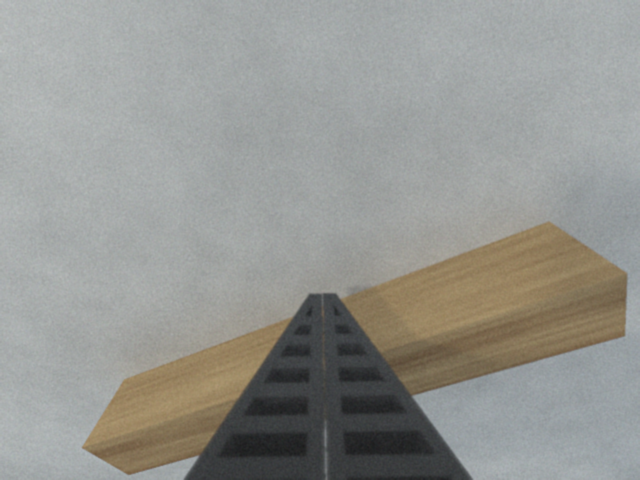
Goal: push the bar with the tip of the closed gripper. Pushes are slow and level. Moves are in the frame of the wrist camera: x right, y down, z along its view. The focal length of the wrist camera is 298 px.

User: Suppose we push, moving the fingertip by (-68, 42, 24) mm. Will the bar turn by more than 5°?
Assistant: No
